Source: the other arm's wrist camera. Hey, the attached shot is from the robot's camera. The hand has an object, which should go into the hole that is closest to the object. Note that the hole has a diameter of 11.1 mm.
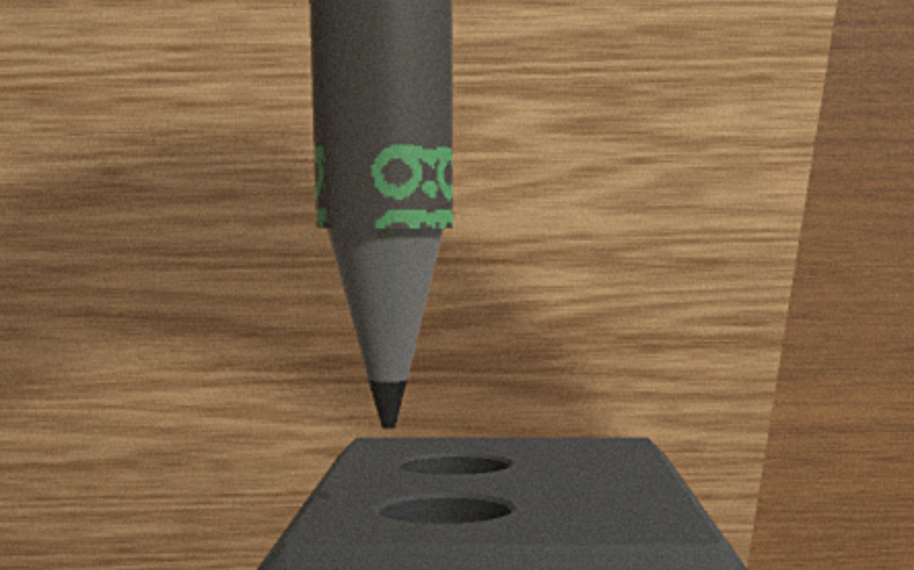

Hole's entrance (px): (445, 507)
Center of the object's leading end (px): (388, 427)
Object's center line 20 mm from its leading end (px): (384, 168)
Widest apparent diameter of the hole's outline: 132 px
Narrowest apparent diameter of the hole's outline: 29 px
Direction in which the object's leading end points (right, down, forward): [0.00, 0.97, 0.23]
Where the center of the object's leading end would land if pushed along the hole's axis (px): (390, 516)
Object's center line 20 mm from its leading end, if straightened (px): (383, 168)
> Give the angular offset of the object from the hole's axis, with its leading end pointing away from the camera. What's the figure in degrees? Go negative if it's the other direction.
1
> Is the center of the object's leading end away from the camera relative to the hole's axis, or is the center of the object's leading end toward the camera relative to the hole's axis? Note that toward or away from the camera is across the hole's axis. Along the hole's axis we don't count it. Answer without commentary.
Toward
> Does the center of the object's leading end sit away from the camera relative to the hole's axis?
No
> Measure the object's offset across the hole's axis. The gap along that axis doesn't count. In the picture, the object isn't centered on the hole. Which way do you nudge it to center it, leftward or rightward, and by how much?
Rightward, 4.5 mm
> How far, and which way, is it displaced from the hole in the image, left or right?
4.5 mm left
